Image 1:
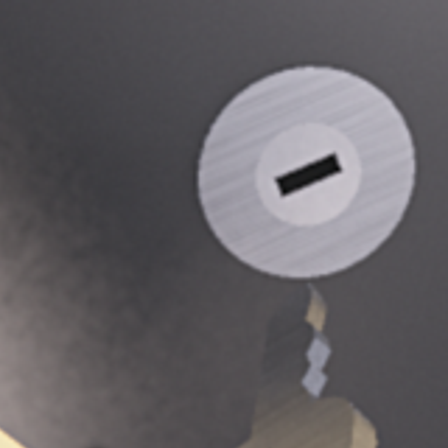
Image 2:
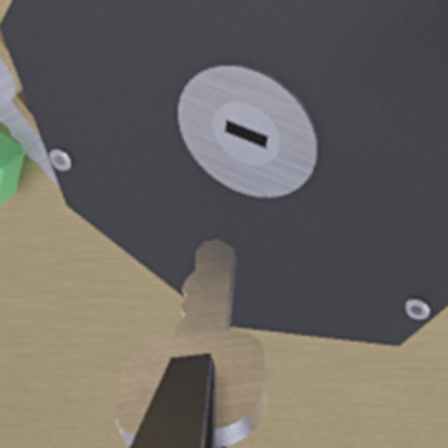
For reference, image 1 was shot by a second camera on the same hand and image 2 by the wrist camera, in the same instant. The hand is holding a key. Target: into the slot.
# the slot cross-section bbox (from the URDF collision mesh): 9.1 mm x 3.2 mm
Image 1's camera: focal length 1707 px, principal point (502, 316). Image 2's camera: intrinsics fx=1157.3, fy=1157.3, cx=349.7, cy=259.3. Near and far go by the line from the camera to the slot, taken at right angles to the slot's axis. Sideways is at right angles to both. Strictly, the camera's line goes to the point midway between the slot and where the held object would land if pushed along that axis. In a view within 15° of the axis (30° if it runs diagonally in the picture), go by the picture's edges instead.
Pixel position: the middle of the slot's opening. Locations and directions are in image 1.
(308, 174)
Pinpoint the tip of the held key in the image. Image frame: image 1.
(305, 294)
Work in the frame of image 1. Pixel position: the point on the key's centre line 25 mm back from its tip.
(287, 433)
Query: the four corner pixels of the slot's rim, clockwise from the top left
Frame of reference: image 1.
(273, 178), (335, 151), (343, 171), (281, 198)
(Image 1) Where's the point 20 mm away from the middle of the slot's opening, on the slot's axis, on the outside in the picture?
(344, 224)
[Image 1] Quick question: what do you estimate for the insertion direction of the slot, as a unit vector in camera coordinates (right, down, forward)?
[-0.32, -0.38, 0.87]
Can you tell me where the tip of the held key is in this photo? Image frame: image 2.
(212, 246)
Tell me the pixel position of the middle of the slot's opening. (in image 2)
(246, 134)
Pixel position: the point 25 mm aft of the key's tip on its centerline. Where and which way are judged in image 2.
(199, 340)
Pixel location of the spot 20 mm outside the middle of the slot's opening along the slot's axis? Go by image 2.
(200, 190)
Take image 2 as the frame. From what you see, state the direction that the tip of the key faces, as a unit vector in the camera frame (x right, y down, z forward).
[-0.02, -0.60, 0.80]
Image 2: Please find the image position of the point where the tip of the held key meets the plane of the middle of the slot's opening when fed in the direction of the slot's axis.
(286, 147)
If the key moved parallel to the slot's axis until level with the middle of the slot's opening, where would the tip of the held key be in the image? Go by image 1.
(251, 204)
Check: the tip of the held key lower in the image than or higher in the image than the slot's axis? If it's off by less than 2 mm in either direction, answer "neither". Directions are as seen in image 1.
Lower
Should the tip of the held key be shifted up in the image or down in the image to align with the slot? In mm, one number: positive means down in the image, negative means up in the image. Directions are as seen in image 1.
-3.3
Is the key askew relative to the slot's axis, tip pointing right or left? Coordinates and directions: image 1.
Right
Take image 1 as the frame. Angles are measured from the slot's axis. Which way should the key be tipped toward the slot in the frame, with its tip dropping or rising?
dropping
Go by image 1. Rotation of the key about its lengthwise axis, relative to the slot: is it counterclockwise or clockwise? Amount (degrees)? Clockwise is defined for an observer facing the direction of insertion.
Counterclockwise, 20.4°
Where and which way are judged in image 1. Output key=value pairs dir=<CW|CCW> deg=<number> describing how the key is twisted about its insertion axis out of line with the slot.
dir=CCW deg=20.4
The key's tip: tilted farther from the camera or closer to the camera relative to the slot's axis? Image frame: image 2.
Farther
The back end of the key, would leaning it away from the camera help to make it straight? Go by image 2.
Yes
